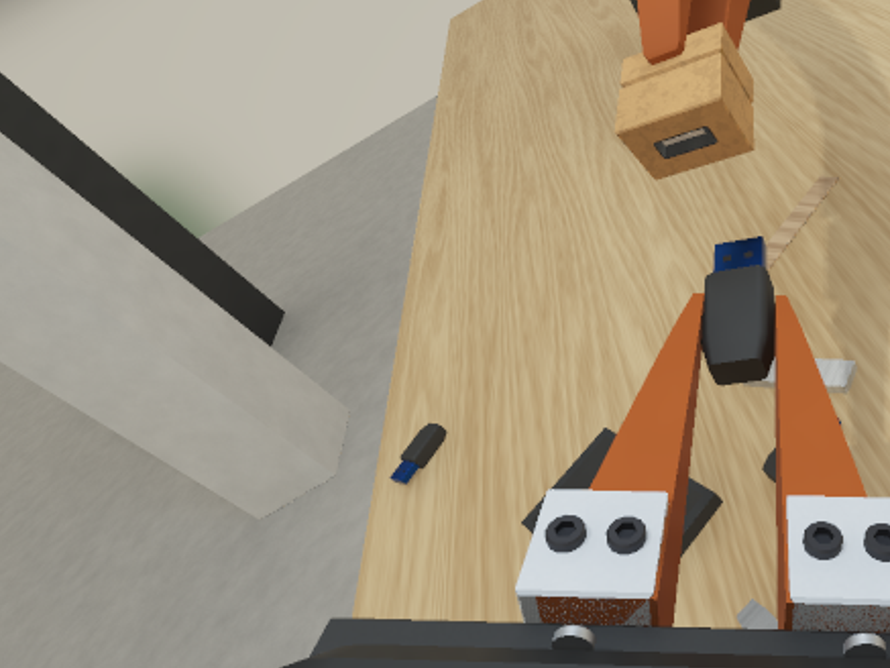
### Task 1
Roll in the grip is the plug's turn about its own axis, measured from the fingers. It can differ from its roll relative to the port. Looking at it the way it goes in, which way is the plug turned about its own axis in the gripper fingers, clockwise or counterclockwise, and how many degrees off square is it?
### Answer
15° counterclockwise
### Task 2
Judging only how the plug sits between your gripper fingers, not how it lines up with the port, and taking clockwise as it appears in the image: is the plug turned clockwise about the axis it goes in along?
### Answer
No
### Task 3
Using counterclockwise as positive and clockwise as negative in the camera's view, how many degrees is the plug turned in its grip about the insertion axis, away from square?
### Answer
+15°
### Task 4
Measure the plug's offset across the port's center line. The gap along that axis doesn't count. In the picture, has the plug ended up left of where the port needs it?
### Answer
No
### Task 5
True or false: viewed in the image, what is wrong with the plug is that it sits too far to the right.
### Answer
True
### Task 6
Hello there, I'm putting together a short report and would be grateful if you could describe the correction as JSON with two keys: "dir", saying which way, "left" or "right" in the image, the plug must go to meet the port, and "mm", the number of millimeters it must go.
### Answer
{"dir": "left", "mm": 12.9}
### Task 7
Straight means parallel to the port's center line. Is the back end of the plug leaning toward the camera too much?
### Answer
Yes
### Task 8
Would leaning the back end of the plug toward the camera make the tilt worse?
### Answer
Yes
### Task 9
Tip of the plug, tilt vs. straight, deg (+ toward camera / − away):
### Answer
-10°
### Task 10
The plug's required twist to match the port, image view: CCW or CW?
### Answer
CCW
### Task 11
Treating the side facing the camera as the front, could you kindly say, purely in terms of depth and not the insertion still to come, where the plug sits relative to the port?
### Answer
Behind it
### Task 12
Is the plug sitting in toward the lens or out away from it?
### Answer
out
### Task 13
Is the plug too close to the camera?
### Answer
No.
